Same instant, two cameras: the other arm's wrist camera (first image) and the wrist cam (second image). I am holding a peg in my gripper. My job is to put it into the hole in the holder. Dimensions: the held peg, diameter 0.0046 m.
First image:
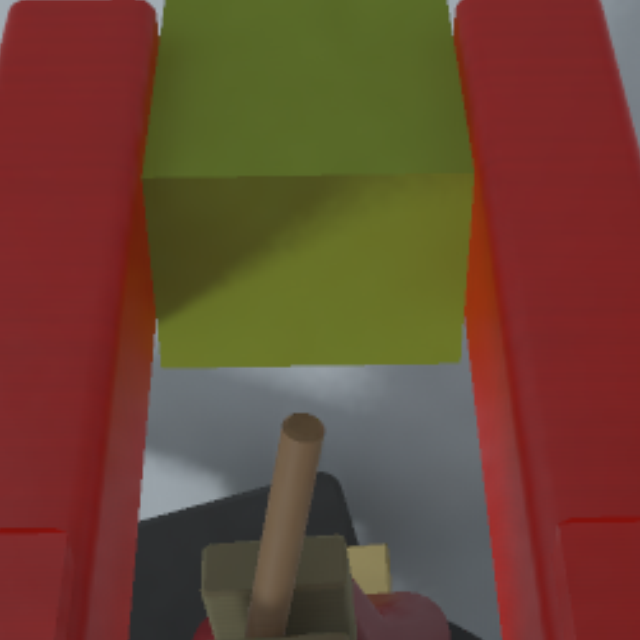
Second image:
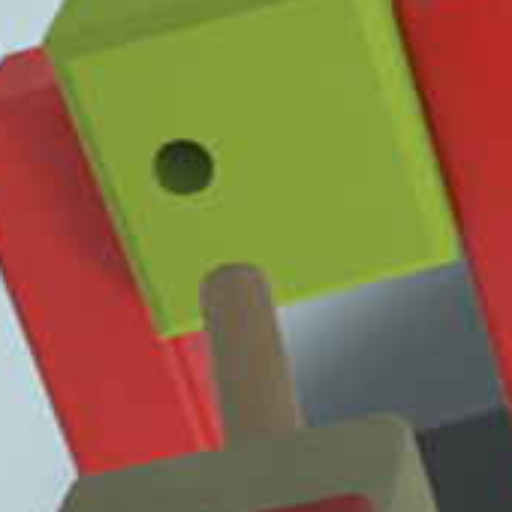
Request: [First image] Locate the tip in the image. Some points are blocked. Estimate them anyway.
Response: (304, 423)

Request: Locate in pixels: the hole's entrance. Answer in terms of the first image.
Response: (368, 260)

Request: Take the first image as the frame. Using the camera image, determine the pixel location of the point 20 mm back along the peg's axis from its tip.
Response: (278, 559)

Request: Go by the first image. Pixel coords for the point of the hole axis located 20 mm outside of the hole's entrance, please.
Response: (365, 402)

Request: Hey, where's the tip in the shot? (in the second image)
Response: (233, 287)

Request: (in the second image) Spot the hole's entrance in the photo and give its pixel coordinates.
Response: (183, 167)

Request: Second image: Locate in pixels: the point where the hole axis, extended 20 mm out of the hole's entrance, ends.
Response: (150, 292)

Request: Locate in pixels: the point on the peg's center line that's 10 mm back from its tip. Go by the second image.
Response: (252, 380)

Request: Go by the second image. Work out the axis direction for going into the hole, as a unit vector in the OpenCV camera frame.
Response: [-0.07, -0.36, 0.93]

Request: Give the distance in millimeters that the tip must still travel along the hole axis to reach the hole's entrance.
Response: 24.1 mm

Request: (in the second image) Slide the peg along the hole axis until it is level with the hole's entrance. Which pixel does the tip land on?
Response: (258, 137)

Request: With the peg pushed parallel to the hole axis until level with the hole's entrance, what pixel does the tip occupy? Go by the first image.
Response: (300, 255)

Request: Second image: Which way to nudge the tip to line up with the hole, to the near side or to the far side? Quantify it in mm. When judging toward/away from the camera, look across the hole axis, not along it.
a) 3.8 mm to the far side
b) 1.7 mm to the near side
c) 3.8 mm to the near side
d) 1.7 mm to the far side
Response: a

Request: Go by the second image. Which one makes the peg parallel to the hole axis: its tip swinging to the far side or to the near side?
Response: Far side

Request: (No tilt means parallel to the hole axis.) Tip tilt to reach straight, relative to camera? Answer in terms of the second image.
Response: 2° away from the camera.

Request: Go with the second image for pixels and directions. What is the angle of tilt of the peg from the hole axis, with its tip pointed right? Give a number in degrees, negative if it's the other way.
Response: -11

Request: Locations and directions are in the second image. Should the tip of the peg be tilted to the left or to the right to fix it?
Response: The tip should be tilted to the right.

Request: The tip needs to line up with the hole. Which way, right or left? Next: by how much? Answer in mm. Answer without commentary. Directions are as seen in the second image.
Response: 5.2 mm left

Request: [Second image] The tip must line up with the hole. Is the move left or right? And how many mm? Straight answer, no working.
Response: 5.2 mm left

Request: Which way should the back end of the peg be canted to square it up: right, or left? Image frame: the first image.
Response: It should be canted right.

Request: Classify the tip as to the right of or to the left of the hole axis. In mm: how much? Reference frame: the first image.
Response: 6.4 mm left

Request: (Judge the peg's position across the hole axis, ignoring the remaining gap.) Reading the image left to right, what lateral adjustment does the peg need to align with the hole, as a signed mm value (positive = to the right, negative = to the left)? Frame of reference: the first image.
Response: +6.4 mm
